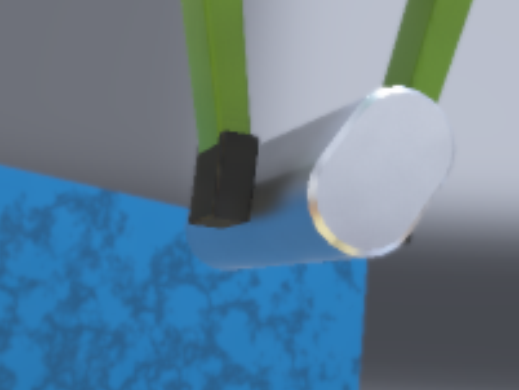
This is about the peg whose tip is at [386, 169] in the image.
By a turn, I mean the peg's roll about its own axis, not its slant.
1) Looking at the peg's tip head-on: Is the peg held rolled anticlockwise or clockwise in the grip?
clockwise
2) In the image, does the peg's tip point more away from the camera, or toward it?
toward
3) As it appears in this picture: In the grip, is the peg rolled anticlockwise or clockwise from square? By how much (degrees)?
31 degrees clockwise
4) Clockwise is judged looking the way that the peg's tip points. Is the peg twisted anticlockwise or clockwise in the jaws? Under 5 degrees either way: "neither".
anticlockwise
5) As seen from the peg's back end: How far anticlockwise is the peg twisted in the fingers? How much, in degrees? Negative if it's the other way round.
+31
